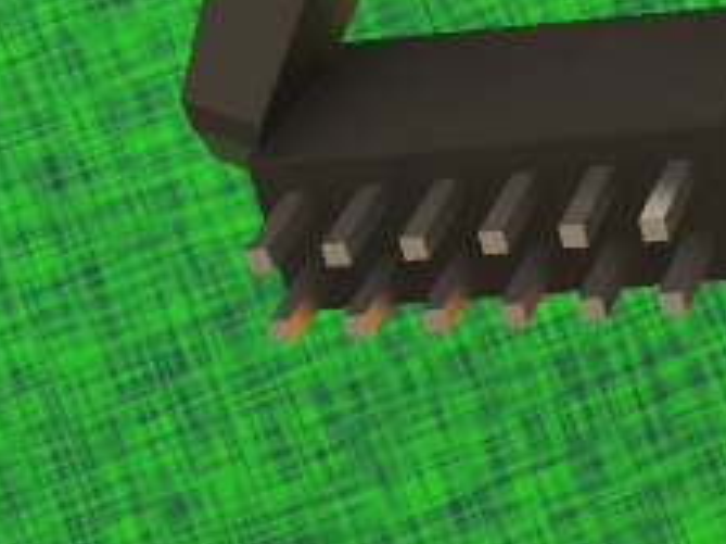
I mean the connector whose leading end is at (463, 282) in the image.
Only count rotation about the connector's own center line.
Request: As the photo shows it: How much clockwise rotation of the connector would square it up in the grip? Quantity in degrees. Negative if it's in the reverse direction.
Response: 26

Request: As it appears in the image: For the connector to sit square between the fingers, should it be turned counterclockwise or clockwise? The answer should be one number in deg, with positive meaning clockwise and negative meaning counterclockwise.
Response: 26

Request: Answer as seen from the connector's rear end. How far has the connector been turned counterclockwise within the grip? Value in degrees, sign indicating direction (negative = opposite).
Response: -26

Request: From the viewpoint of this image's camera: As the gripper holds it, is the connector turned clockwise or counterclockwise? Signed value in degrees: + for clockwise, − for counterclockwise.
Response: -26
